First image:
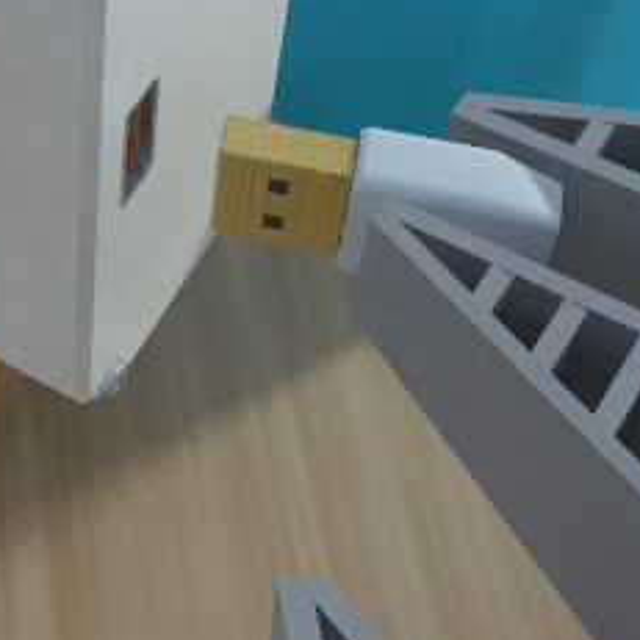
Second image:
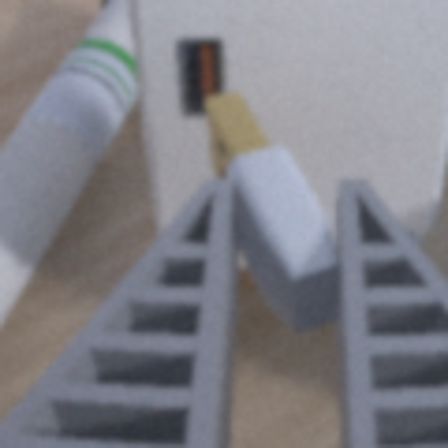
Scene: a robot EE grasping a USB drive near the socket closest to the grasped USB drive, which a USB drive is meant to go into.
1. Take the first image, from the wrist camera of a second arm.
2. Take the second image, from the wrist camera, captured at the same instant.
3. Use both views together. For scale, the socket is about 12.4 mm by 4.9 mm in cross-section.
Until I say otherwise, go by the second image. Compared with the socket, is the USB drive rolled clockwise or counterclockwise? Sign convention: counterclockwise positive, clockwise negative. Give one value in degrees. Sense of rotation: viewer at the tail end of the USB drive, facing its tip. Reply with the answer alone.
1
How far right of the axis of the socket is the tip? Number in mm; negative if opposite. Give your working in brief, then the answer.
Tip at (224, 128), socket at (201, 78)
Gap along the axis ≈ 6.9 mm
Pushed straight in, it lands at (222, 93)
Its miss has a component of 20.4 px right
Scale that way ≈ 7.55 px/mm
Offset = 20.4 / 7.55 = 2.7 mm
So: 2.7
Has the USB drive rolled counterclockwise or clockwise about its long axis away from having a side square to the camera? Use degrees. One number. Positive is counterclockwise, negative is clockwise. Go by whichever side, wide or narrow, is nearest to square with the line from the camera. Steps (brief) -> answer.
Across its tip, its midline runs from (207, 132) to (240, 124)
Square to the camera, that would run from (208, 136) to (240, 120)
So it's rolled about 17° clockwise
So: -17
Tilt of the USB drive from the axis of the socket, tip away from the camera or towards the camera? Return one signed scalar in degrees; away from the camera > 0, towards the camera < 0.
1
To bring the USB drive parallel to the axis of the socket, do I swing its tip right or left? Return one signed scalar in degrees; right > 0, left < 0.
17
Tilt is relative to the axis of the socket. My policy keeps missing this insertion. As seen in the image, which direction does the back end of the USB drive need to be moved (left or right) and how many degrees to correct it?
Left, 17 degrees
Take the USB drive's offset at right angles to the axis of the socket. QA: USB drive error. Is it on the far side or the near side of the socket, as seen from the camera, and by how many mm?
Far side, 2.7 mm
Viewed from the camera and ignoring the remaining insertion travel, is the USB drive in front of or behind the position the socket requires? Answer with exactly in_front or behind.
behind
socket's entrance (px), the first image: (139, 142)
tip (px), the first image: (217, 173)
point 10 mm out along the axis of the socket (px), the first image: (237, 188)
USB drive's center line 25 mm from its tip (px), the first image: (494, 227)
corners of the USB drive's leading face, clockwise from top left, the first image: (226, 113), (217, 193), (209, 231), (217, 151)
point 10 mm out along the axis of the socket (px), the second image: (202, 129)
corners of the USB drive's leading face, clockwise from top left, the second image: (204, 97), (239, 88), (242, 157), (210, 166)
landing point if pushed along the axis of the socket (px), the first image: (151, 142)
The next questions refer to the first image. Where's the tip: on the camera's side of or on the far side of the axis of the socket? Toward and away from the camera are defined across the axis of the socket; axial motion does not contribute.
far side
